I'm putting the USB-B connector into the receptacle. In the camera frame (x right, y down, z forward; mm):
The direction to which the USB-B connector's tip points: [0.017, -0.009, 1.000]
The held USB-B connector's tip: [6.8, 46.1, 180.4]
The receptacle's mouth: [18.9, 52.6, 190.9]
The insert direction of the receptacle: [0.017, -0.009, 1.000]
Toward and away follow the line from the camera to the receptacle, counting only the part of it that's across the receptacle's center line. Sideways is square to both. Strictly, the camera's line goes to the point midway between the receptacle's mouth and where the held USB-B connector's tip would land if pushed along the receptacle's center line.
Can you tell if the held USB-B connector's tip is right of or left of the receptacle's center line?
Left

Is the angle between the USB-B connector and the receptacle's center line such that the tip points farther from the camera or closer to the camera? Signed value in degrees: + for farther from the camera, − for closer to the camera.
0

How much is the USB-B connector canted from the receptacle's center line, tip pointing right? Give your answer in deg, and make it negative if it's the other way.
0

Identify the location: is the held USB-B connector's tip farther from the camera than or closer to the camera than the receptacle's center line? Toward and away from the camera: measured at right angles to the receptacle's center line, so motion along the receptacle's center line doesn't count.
Closer
